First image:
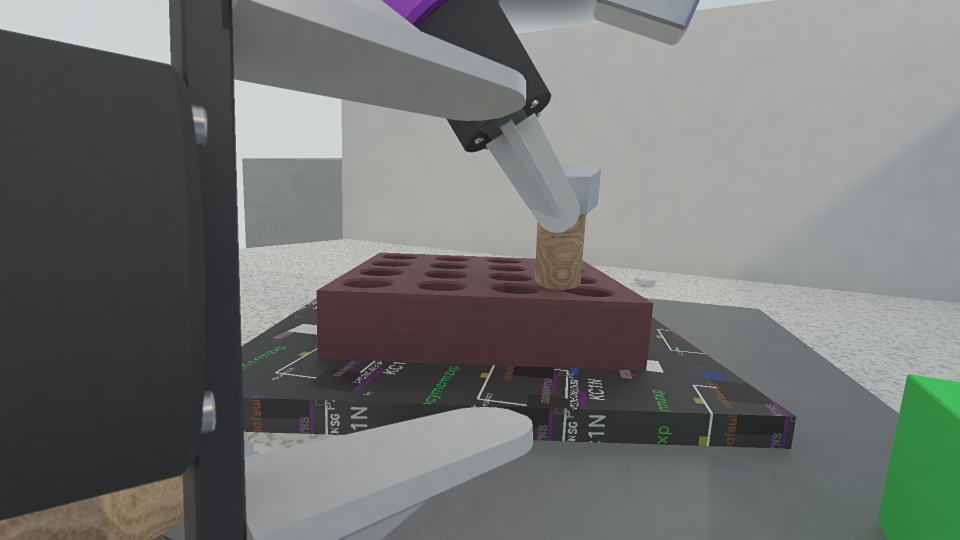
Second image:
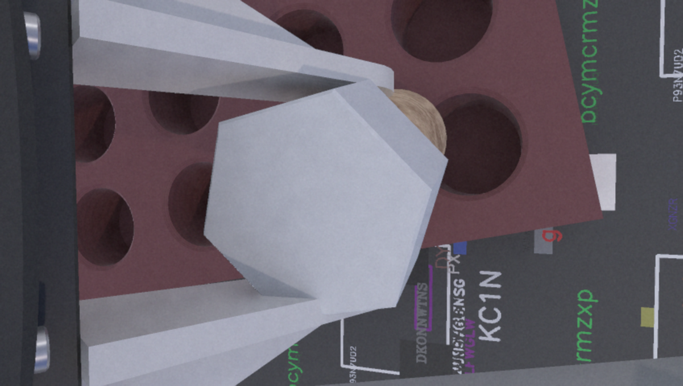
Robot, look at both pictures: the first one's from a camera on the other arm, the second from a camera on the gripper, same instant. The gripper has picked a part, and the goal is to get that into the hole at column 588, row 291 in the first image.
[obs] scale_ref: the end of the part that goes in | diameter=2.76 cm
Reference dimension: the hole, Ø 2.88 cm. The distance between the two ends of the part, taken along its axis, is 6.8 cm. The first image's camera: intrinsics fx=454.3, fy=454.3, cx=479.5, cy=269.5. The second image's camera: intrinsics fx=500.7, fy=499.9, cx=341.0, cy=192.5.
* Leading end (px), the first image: (557, 279)
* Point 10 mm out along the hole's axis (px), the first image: (589, 274)
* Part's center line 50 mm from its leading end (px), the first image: (562, 200)
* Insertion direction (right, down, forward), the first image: [-0.04, 0.99, 0.16]
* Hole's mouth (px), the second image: (467, 144)
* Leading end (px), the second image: (396, 139)
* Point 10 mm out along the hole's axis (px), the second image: (464, 141)
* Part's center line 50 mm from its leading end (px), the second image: (340, 185)
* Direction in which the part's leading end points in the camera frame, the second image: [0.31, -0.28, 0.91]
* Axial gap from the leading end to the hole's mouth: 5 mm
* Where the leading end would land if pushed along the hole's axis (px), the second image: (400, 140)
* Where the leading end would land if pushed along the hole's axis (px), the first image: (556, 288)

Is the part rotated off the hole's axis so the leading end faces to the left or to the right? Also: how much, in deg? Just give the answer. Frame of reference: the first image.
0°

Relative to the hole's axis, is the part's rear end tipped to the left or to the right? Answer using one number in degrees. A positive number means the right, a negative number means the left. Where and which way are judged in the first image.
0

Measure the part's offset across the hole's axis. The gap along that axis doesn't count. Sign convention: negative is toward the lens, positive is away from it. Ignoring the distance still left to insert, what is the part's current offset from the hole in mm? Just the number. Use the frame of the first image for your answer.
1

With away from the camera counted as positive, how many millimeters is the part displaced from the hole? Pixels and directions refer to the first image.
1 mm

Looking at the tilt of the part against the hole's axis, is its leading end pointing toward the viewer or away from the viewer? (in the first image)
Away

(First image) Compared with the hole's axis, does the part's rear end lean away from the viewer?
No

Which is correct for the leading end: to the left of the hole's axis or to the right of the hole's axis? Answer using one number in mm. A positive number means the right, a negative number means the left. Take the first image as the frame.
-19

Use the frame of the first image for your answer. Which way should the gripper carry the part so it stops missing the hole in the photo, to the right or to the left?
It should carry it to the right.

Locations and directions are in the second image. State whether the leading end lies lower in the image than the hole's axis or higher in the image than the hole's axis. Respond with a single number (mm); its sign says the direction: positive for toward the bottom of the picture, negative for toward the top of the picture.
-2

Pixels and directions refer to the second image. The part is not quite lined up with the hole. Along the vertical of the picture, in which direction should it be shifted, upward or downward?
Downward
